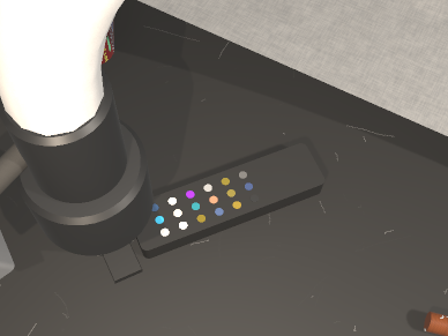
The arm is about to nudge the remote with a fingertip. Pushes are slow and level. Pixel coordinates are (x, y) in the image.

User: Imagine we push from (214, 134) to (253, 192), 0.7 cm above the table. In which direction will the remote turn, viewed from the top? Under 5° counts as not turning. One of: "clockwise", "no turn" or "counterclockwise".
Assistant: clockwise
